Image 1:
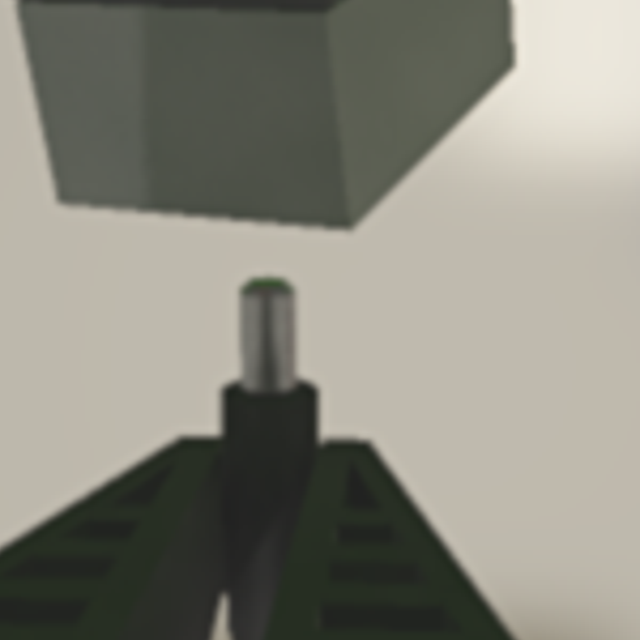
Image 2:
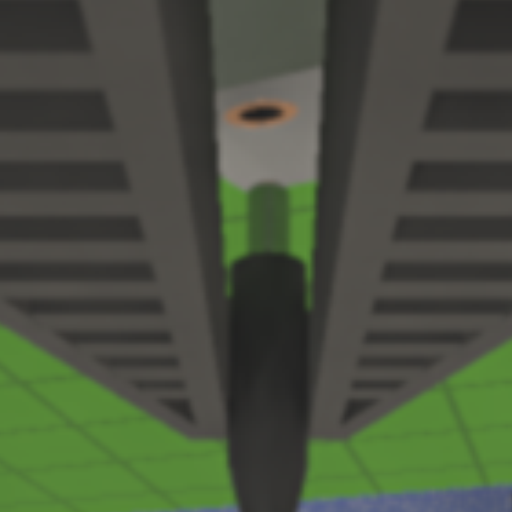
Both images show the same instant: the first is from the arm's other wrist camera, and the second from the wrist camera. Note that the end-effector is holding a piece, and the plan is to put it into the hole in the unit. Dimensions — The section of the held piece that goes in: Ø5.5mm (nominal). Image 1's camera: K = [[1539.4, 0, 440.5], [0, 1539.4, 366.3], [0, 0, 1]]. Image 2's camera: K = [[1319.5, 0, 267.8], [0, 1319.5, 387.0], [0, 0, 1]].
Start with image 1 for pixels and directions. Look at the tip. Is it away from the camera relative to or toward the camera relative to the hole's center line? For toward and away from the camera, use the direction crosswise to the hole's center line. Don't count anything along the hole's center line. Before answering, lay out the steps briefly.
Image 1: tip at x=267, y=281, hole at x=255, y=171
Image 2: tip at x=268, y=187, hole at x=261, y=114
Let g be the gap along the axis, d the offset away from image 1's camera, and s the offset to the right in image 1
s ≈ -0.4 mm
In image 1 it looks 10.4 mm out along the axis: 0.93 g - 0.36 d = 10.4
In image 2 it looks 9.1 mm out along the axis: 0.94 g + 0.33 d + 0.06 s = 9.1
Solving: g = 10.4 mm, d = -2.0 mm
Answer: toward
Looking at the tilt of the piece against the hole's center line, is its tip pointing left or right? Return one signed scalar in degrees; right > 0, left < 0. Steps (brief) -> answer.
Tip at x=267, y=281
30 mm back along its center line: x=272, y=567
If it were straight, that would be at x=305, y=539
The difference has a component of 35.7 px left
At about 9.78 px/mm, that's 35.7 / 9.78 = 3.7 mm
Its rear end leans asin(3.7 / 30) = 7° that way, so its tip points right
Answer: +7
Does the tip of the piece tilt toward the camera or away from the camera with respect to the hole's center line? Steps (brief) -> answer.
Tip at x=267, y=281
30 mm back along its center line: x=272, y=567
If it were straight, that would be at x=305, y=539
The difference has a component of 28.7 px toward the camera
At about 5.63 px/mm, that's 28.7 / 5.63 = 5.1 mm
Its rear end leans asin(5.1 / 30) = 10° that way, so its tip points away from the camera
Answer: away
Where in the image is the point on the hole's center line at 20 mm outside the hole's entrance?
x=282, y=359
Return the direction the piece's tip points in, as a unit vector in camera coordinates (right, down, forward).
[0.02, -0.95, -0.31]
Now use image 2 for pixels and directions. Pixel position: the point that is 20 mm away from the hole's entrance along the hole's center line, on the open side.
x=276, y=265
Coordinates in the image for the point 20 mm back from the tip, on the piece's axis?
x=268, y=335
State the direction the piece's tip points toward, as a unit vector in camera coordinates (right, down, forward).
[0.00, -0.95, 0.32]
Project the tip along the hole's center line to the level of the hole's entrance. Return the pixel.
x=260, y=108
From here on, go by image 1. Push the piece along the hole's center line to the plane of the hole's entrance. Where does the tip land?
x=252, y=179
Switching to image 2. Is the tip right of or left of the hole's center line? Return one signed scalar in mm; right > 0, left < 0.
0.0
